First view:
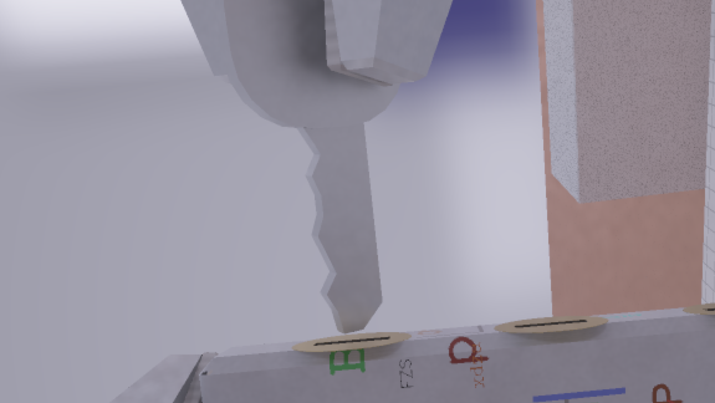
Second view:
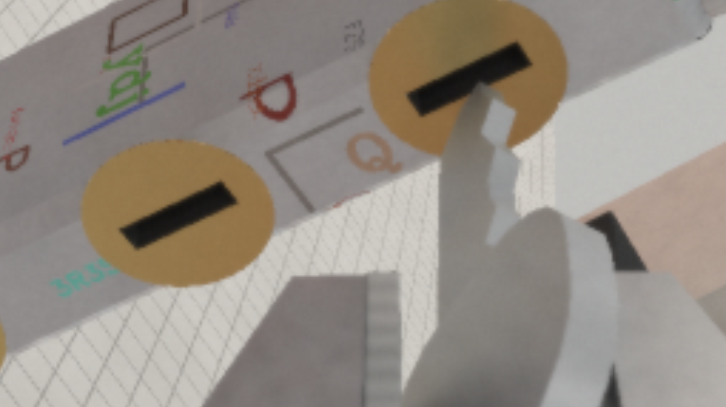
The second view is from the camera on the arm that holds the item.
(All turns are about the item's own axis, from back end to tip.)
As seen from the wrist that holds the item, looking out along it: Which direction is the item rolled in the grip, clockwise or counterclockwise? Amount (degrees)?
30.3 degrees clockwise
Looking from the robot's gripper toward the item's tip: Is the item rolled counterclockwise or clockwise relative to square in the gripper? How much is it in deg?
30.3 degrees clockwise
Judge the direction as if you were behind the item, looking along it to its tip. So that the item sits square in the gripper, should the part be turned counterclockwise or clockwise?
Counterclockwise
